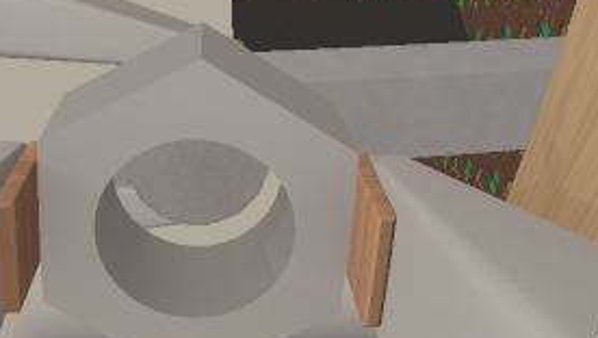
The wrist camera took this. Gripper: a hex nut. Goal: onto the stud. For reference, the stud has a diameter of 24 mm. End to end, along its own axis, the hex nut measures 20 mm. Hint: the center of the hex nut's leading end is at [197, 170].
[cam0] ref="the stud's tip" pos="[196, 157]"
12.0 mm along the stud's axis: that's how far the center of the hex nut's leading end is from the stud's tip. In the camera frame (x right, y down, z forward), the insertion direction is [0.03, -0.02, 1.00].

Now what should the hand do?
Swing the hex nut's rear end 11° toward the top of the picture, pivoting on its leading end. Then guide it straight on.
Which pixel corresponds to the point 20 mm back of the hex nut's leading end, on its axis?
[194, 232]
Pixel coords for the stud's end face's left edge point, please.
[129, 156]
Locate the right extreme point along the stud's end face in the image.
[264, 156]
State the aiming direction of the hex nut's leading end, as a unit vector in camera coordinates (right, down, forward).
[0.04, -0.21, 0.98]
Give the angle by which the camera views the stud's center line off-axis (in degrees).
10°
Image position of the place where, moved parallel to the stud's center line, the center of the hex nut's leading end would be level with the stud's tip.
[197, 156]
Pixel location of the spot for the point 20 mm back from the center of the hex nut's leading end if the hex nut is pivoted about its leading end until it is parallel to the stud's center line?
[197, 203]
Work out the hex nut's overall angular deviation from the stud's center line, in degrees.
11°
